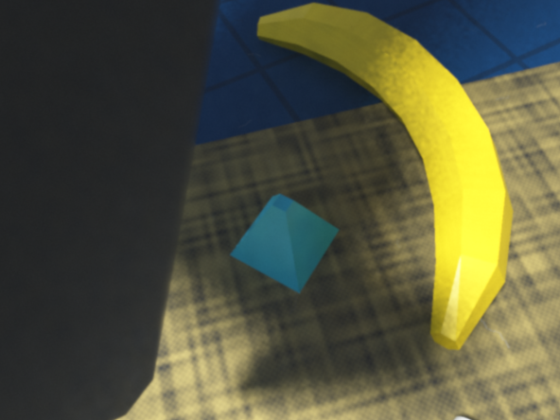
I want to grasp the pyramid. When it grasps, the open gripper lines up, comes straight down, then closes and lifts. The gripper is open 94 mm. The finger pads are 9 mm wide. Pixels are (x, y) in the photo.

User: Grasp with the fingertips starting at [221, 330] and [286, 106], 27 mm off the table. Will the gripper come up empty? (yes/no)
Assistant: yes
